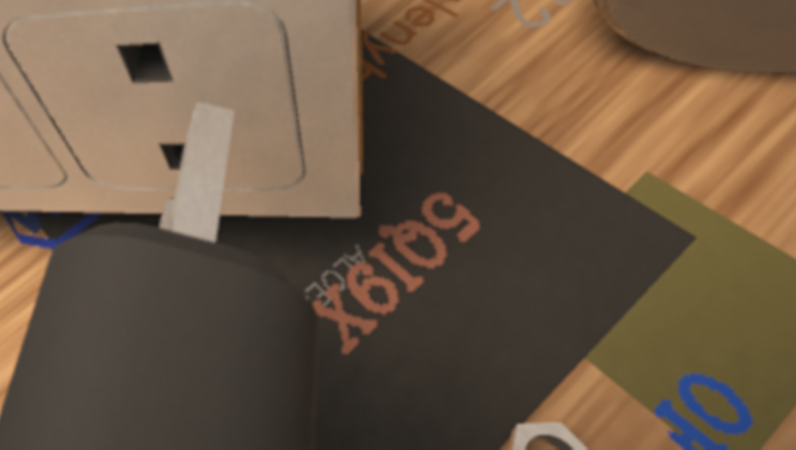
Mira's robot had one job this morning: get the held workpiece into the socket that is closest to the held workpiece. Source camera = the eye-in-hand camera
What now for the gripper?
Tilt the held workpiece's rear end 5° right and 2° to the far side, pivoting on its tip. Twist it 21° counterclockwise, as seen from its rear end. Move the held workpiece 4 mm left and 1 mm to the far side. Then slide it straight in.

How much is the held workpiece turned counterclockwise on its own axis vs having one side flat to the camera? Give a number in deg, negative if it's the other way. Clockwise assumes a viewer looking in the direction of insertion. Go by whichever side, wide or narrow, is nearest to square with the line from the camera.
-4

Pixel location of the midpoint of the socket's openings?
(165, 114)

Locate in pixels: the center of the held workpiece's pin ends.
(193, 169)

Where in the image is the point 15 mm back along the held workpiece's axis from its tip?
(171, 288)

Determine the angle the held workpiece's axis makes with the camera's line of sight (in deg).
59

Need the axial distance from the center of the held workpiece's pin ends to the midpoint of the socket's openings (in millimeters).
8

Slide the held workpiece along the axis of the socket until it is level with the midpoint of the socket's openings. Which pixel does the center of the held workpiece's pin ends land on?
(198, 113)

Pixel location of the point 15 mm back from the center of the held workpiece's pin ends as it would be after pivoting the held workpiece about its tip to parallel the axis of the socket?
(182, 292)

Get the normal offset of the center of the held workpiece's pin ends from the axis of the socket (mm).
4
